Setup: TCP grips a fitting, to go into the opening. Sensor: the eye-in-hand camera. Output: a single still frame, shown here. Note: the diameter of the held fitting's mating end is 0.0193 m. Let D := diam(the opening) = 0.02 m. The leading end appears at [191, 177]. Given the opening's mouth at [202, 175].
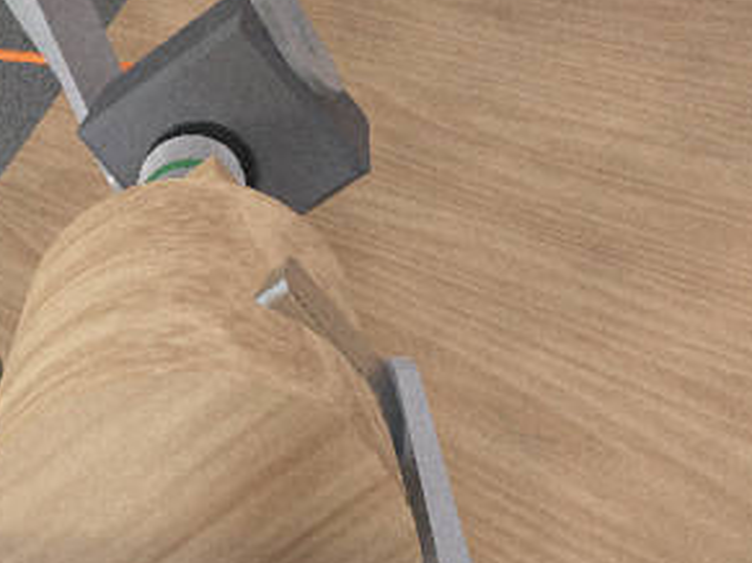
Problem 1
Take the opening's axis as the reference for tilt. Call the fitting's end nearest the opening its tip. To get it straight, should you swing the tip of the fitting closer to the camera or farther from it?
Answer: closer
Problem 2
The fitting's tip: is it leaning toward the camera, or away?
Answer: away
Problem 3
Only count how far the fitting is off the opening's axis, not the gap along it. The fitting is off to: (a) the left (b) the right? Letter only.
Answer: a
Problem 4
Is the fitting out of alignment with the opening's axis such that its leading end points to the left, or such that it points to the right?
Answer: Left
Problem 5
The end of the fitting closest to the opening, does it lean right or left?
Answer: It leans left.
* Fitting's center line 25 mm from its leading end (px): [190, 241]
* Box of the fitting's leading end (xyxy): [148, 136, 235, 218]
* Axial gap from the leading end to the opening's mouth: 1.3 mm
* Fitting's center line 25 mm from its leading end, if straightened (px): [169, 248]
